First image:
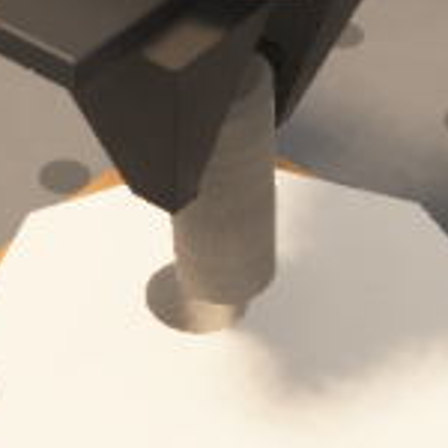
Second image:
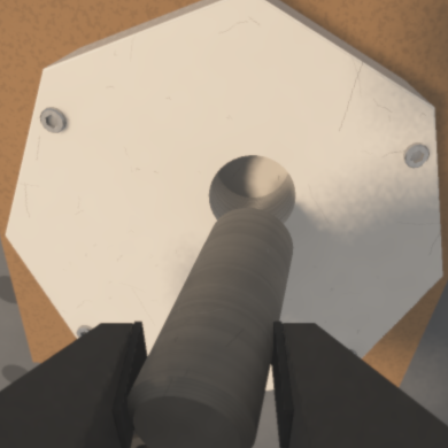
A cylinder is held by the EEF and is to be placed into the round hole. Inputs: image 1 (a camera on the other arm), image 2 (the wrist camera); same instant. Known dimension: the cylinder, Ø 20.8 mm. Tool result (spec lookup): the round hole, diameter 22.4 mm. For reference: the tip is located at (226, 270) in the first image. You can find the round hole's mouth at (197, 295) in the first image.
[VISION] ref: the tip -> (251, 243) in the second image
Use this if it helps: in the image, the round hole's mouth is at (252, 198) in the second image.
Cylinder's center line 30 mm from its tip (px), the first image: (220, 174)
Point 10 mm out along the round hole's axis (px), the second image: (251, 216)
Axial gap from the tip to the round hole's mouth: 11.4 mm
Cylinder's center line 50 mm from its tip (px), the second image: (199, 395)
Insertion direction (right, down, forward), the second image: [0.05, -0.62, 0.78]
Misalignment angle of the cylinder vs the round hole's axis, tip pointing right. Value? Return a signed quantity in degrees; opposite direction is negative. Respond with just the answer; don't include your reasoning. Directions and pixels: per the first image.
5
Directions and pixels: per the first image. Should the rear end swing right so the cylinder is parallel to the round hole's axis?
Yes
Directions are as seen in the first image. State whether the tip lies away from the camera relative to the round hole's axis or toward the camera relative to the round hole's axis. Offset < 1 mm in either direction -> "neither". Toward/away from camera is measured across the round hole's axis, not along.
Toward
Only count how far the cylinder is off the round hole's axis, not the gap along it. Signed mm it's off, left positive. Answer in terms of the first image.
-5.7 mm
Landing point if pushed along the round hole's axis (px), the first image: (223, 308)
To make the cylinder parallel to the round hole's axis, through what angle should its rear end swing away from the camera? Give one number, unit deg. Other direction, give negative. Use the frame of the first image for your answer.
8
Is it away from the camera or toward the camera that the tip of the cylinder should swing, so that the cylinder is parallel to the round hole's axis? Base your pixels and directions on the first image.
Toward
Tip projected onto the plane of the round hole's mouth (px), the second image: (252, 221)
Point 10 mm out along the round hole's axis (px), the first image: (199, 261)
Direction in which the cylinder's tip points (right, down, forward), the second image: [0.21, -0.61, 0.77]
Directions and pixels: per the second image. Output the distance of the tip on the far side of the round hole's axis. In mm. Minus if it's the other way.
6.6
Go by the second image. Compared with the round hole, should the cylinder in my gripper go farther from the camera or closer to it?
It should go closer to the camera.
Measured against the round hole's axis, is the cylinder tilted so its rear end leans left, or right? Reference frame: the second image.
Left
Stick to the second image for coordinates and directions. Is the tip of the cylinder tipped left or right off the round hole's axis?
Right
